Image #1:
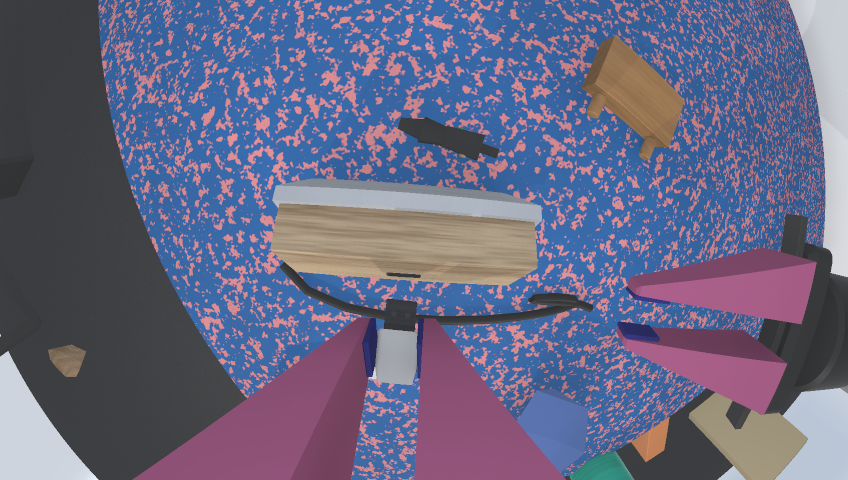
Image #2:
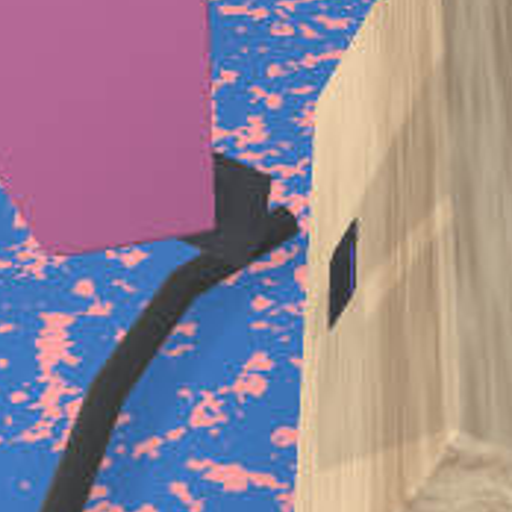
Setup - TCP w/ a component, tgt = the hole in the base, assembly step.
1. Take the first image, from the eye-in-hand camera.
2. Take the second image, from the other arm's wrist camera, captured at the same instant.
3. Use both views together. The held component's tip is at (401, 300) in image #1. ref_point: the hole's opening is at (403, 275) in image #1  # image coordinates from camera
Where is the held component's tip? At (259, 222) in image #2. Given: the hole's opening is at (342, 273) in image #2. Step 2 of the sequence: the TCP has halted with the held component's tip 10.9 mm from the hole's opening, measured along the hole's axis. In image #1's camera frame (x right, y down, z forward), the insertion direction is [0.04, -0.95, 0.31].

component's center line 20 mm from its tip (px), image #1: (397, 350)
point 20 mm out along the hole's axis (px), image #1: (400, 324)
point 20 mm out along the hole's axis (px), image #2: (174, 202)
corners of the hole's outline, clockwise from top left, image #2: (353, 224), (351, 292), (331, 323), (333, 255)
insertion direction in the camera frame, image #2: [0.88, 0.35, 0.31]
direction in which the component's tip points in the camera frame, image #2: [0.89, 0.37, 0.27]
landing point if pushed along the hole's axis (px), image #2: (350, 260)
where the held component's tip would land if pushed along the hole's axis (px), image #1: (403, 274)
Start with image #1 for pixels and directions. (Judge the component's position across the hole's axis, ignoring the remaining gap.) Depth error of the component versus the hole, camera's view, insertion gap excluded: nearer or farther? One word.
nearer
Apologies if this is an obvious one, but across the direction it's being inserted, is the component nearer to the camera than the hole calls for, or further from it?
nearer
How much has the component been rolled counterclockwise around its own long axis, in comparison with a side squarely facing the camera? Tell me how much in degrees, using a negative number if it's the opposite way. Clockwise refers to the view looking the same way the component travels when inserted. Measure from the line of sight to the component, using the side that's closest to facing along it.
-1
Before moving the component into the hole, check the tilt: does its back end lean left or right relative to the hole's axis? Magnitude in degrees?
2° left
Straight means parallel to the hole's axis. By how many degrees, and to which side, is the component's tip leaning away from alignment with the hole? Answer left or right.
2 degrees, right
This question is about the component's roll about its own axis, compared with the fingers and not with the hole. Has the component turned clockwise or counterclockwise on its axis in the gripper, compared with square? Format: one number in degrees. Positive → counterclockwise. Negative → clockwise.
-7
